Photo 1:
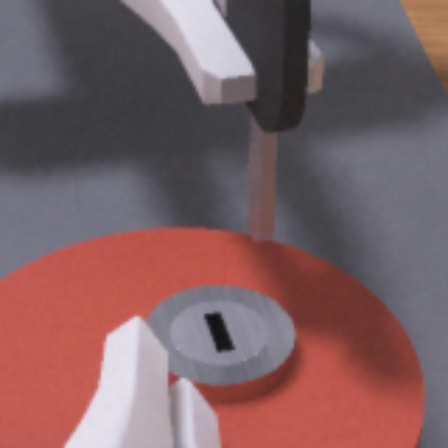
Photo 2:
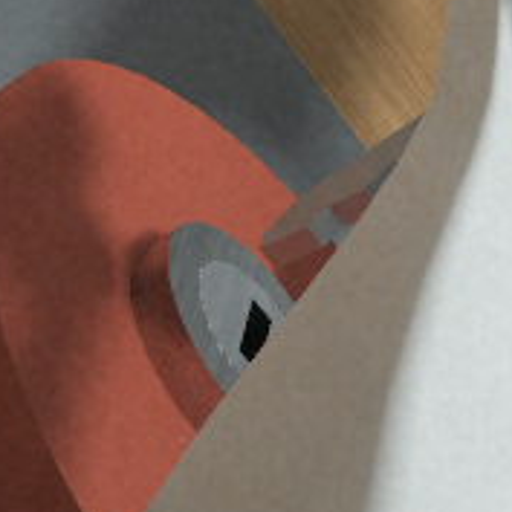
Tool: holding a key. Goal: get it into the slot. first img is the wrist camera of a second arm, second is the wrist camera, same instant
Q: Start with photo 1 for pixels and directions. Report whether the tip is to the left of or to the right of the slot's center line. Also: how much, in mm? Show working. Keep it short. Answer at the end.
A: Tip at (258, 237), slot at (219, 332)
Gap along the axis ≈ 9.2 mm
Pushed straight in, it lands at (256, 286)
Its miss has a component of 36.8 px to the right
Scale that way ≈ 6.81 px/mm
Offset = 36.8 / 6.81 = 5.4 mm
Answer: 5.4 mm right
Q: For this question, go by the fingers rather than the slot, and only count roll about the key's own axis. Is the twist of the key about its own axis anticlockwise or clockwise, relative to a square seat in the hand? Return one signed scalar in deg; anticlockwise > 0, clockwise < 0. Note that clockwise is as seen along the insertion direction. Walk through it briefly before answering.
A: Across its tip, its midline runs from (251, 238) to (265, 236)
Square in the fingers, that would run from (251, 238) to (265, 236)
So it's rolled about 0°
Answer: 0
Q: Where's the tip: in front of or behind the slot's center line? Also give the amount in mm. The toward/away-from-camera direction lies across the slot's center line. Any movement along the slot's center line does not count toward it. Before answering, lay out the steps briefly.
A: Photo 1: tip at (258, 237), slot at (219, 332)
Photo 2: tip at (269, 251), slot at (255, 335)
Let g be the gap along the axis, d the offset away from photo 1's camera, and s the offset to the right in photo 1
s ≈ 5.4 mm
In photo 1 it looks 13.9 mm out along the axis: 0.75 g + 0.66 d - 0.02 s = 13.9
In photo 2 it looks 4.2 mm out along the axis: 0.92 g - 0.39 d - 0.03 s = 4.2
Solving: g = 9.3 mm, d = 10.7 mm
Answer: 10.7 mm behind
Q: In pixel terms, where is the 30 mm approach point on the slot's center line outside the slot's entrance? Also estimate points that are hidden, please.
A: (220, 152)
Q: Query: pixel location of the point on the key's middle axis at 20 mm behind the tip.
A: (261, 113)
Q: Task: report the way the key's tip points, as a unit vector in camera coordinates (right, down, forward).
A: [0.04, 0.80, 0.59]
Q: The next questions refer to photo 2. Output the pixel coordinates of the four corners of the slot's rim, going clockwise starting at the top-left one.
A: (252, 298), (271, 320), (258, 374), (238, 351)
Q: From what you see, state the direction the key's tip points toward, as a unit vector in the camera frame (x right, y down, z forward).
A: [-0.81, 0.56, 0.18]
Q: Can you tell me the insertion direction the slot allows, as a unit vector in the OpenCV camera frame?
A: [-0.81, 0.57, 0.15]
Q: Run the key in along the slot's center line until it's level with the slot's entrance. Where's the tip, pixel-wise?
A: (173, 317)
